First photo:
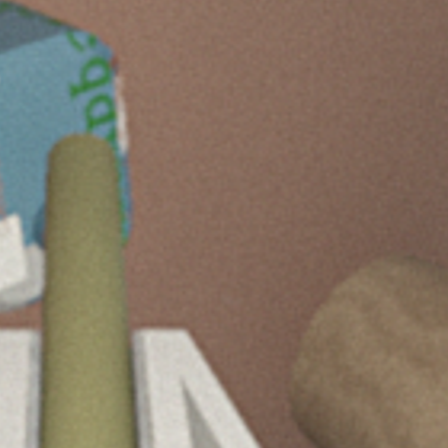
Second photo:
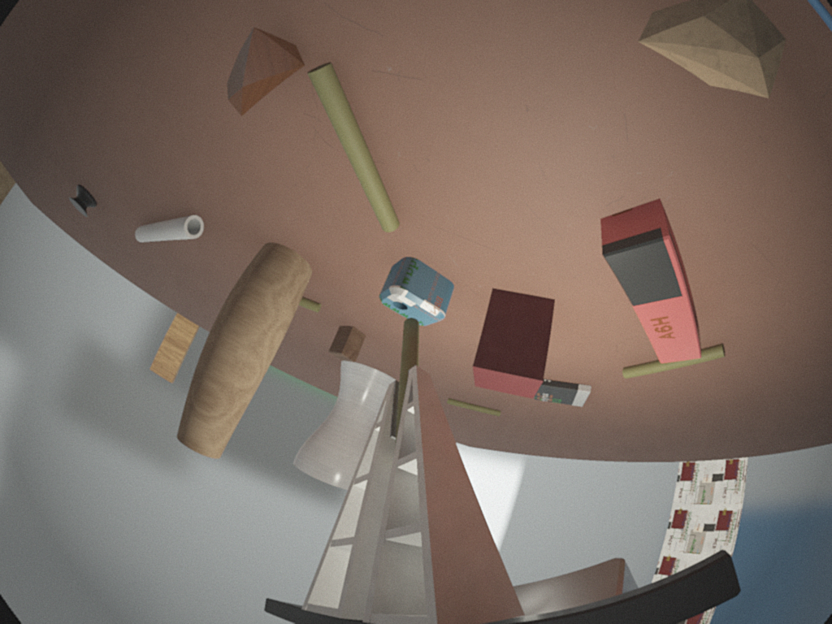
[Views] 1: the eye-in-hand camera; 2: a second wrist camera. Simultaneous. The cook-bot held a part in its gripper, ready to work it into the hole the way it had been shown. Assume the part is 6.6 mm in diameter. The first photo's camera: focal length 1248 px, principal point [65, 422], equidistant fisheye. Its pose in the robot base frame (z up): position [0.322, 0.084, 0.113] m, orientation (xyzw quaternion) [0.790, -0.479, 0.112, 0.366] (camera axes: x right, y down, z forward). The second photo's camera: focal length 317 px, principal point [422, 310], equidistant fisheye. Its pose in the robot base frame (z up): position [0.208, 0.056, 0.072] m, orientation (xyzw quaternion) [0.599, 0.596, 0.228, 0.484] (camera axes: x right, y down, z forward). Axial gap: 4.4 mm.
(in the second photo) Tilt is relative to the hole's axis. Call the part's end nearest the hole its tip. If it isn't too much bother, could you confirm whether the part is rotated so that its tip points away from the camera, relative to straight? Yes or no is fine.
Yes
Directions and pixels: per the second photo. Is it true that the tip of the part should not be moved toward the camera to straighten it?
No
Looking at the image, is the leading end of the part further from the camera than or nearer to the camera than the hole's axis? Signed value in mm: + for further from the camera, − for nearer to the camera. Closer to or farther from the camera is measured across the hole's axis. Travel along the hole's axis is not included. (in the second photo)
3.5
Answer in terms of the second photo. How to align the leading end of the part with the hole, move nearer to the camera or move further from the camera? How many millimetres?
nearer, 3.5 mm
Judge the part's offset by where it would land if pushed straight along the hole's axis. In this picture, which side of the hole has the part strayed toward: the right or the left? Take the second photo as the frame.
It has strayed toward the right.
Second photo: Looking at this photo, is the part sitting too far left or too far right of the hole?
It's sitting too far right.
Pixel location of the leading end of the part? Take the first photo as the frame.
[81, 163]
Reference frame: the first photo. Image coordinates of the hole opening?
[61, 223]
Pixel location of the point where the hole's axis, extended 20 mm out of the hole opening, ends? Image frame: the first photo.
[182, 305]
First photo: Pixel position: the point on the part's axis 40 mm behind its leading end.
[87, 445]
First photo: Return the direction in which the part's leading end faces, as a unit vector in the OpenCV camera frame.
[0.00, -0.64, 0.77]
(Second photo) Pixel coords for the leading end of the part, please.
[411, 323]
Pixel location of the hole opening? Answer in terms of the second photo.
[400, 305]
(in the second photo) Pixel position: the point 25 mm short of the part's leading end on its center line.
[409, 366]
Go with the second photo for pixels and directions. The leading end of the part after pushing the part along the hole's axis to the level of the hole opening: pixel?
[414, 315]
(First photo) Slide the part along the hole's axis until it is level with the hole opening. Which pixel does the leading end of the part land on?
[56, 149]
